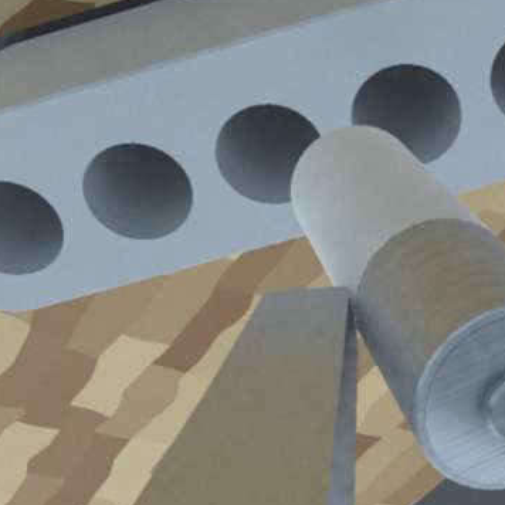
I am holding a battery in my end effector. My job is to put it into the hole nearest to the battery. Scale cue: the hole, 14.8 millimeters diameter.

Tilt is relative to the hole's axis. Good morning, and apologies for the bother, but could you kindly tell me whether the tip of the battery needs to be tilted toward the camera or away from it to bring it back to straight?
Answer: Toward

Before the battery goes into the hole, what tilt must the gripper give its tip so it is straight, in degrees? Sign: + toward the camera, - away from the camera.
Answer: +9°

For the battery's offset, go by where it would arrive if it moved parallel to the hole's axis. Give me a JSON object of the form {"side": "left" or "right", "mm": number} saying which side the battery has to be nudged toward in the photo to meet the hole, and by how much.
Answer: {"side": "right", "mm": 6.2}

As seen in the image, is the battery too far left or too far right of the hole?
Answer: Too far left

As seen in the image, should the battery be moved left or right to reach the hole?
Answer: Right

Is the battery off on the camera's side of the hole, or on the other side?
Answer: the camera's side

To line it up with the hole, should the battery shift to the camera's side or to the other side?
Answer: the other side

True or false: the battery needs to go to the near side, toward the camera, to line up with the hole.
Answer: False

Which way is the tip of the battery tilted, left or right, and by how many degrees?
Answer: Left, 14 degrees
